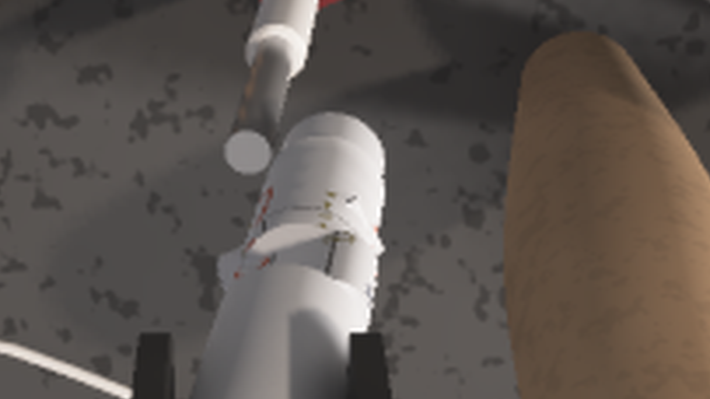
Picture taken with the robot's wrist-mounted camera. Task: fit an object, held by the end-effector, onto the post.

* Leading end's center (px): (332, 159)
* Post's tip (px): (247, 152)
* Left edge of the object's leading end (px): (282, 147)
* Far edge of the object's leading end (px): (322, 204)
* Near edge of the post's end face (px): (252, 131)
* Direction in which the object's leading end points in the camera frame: [0.18, -0.40, 0.90]
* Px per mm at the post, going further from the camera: 7.4
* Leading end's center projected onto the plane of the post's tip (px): (332, 157)
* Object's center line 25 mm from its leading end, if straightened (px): (319, 247)

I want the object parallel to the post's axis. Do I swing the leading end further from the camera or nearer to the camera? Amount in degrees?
Further, 1.8°

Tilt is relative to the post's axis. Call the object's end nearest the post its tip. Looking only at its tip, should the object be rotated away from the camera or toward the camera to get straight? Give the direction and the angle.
Away from the camera, 1.8°

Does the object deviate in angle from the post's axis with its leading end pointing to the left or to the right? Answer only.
Right

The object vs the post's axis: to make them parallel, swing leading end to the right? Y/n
No

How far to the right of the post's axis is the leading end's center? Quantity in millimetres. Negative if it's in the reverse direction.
10.4
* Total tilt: 2.8°
